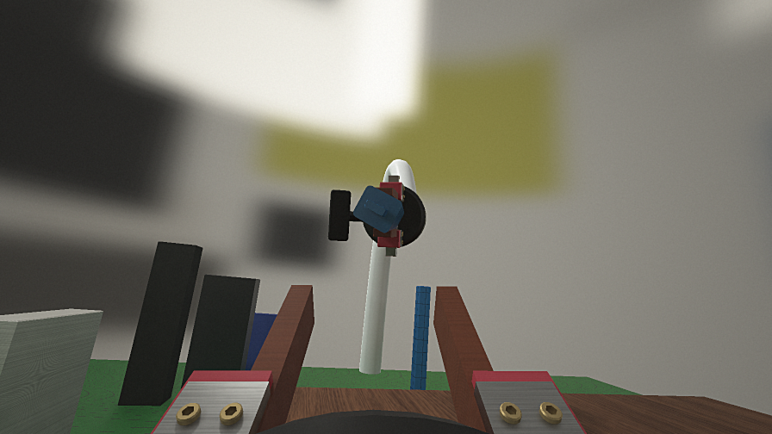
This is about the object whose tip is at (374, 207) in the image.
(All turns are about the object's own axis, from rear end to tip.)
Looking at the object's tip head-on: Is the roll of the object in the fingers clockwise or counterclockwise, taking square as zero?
clockwise
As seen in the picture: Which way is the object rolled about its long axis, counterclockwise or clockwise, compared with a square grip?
clockwise
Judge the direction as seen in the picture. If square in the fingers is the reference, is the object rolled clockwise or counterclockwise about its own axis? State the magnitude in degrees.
27° clockwise
